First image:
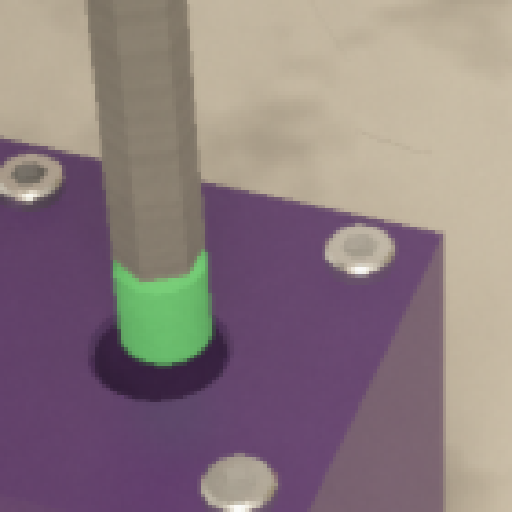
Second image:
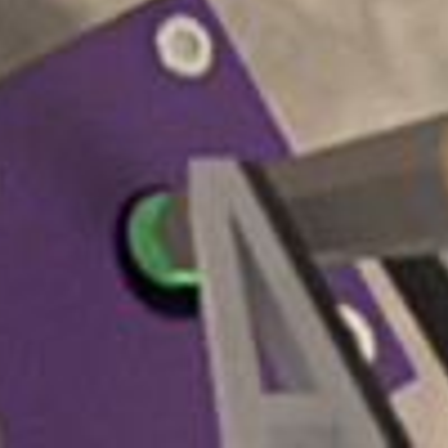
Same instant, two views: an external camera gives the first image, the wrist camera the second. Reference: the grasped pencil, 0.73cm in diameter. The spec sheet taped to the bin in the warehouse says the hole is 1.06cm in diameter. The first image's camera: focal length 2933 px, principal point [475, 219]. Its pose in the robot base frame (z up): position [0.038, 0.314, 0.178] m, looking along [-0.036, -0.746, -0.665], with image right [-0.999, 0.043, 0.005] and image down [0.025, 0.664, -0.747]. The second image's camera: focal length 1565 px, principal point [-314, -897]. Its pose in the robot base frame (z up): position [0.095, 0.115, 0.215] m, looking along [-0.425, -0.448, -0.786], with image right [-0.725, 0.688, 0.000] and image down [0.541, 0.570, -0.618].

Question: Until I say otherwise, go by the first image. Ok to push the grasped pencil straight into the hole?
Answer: Yes. It's lined up and straight, so slide it straight in.
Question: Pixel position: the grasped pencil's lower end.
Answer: [167, 340]
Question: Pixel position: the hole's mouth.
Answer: [159, 349]
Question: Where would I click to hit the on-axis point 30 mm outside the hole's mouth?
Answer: [132, 56]
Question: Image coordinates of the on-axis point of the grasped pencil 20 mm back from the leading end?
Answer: [150, 150]
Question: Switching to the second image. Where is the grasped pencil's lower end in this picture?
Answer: [163, 239]
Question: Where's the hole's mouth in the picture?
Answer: [167, 252]
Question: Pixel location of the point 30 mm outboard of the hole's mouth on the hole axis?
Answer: [249, 238]
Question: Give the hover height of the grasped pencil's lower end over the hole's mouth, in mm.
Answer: 0.2
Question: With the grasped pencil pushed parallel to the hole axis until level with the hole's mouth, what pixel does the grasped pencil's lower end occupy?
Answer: [163, 239]
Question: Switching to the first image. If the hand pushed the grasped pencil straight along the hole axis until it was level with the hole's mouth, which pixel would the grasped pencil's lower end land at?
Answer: [167, 341]
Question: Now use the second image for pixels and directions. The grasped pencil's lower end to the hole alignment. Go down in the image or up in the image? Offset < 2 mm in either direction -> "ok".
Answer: ok
